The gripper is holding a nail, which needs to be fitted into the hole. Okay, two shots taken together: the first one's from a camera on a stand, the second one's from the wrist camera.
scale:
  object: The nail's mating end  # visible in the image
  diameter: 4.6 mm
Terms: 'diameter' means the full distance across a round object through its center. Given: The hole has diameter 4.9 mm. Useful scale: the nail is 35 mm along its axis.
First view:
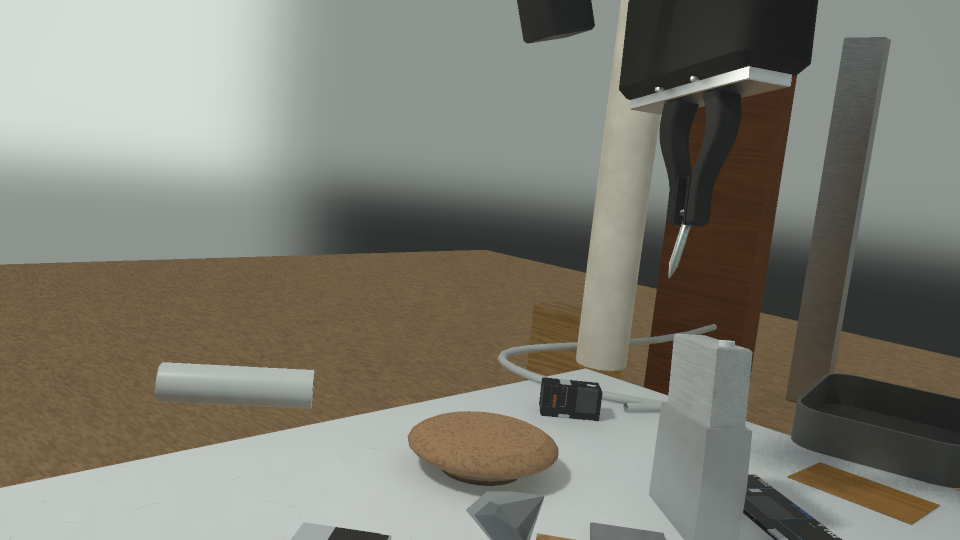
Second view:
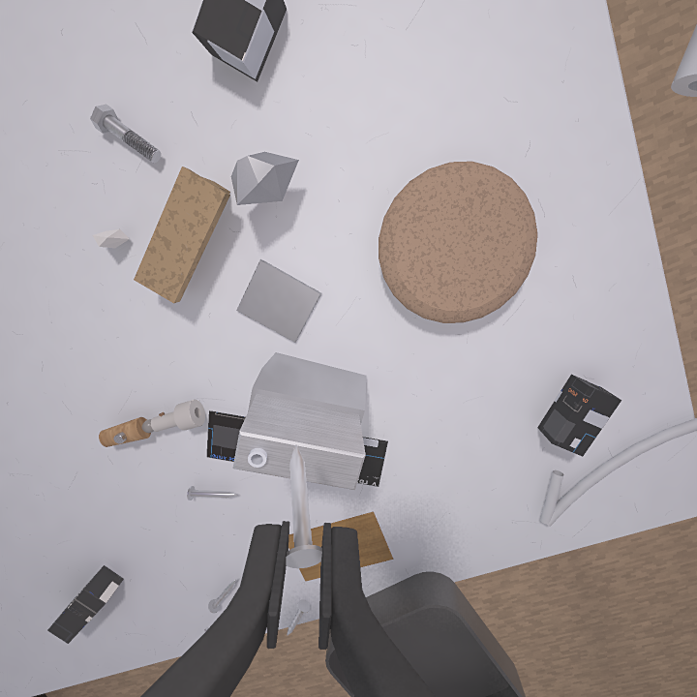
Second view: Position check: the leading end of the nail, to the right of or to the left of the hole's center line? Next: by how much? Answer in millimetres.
Right, 12 mm
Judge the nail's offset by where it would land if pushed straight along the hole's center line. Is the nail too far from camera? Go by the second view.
No
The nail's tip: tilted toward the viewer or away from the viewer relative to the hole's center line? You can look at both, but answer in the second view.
Toward
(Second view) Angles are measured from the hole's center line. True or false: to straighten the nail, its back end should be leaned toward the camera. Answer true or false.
true
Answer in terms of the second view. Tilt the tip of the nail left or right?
Right
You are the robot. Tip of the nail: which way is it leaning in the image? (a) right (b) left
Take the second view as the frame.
b
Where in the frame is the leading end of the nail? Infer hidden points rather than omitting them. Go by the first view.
x=669, y=277
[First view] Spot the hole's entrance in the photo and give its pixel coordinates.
x=727, y=341
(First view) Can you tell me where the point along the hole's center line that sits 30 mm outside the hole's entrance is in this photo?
x=732, y=279
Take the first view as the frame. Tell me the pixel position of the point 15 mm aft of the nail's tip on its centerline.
x=678, y=250
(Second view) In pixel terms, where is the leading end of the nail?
x=295, y=445
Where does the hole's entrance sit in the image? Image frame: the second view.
x=257, y=459
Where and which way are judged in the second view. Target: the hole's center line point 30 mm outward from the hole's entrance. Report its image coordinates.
x=240, y=511
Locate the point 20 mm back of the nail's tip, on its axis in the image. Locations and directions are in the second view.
x=300, y=502
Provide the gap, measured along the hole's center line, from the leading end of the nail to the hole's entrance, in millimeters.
28 mm
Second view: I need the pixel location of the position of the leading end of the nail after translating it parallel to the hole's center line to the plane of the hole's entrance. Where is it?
x=302, y=406
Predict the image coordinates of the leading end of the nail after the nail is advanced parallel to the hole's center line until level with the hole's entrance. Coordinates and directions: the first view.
x=664, y=334
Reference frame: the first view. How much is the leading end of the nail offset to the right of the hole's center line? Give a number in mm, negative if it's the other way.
-30
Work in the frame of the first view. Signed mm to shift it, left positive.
-30 mm
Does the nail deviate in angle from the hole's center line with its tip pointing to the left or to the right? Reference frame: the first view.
Left
